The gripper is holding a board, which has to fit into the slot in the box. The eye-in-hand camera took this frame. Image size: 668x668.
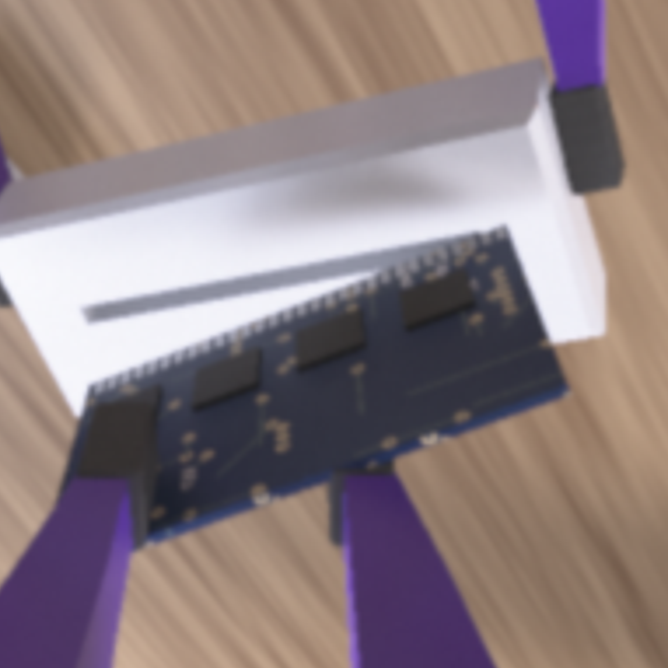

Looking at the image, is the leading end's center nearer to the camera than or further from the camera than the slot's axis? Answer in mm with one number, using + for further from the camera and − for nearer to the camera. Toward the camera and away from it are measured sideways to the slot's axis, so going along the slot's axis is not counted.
-5.1
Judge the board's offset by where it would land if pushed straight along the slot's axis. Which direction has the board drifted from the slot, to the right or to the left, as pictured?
It has drifted to the right.
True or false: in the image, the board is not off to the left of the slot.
True
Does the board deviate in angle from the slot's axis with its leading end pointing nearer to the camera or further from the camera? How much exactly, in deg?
13° further
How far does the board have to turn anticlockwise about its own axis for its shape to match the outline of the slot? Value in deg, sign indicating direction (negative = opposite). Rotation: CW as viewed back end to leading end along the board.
-4
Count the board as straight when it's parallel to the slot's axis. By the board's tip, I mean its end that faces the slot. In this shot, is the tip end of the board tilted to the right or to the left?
It's tilted to the left.
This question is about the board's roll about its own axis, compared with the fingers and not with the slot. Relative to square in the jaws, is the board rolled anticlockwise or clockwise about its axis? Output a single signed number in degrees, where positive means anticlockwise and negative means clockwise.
22
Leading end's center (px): (294, 310)
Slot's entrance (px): (271, 280)
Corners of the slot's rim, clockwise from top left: (77, 306), (480, 230), (487, 251), (87, 324)
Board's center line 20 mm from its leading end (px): (294, 384)
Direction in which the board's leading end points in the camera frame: [0.01, -0.40, 0.91]
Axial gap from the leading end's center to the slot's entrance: 11.2 mm
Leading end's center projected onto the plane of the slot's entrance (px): (309, 263)
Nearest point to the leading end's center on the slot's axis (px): (254, 327)
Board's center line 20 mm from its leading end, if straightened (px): (261, 406)
